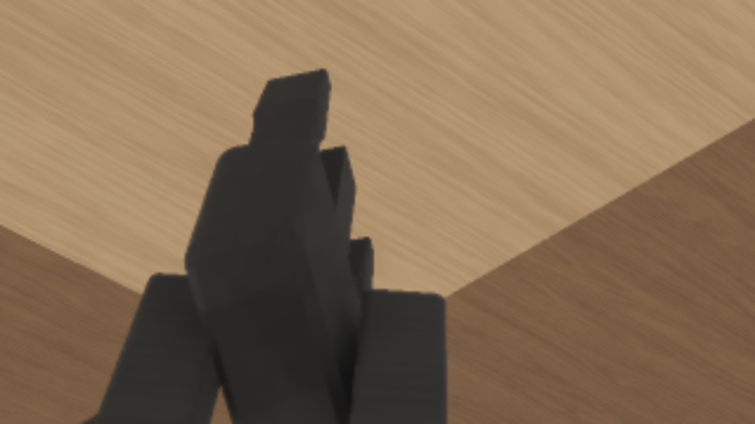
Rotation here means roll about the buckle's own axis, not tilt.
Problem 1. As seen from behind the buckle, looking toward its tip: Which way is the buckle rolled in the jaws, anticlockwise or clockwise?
anticlockwise
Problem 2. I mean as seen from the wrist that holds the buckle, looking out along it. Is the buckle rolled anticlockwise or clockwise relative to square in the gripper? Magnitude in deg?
anticlockwise, 17°
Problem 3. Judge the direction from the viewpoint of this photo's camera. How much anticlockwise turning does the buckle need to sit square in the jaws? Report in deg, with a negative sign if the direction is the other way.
-17
